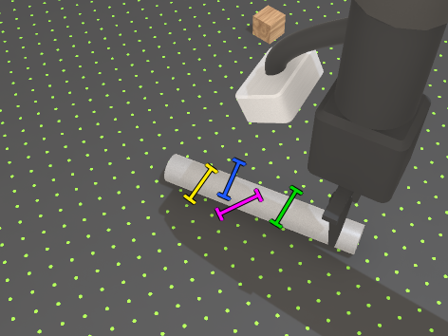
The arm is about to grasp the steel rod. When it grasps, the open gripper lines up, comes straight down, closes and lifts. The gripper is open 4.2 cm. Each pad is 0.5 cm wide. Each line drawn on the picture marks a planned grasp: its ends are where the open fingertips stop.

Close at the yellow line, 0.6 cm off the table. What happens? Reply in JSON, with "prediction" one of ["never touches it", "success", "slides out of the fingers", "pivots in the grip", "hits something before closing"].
{"prediction": "pivots in the grip"}
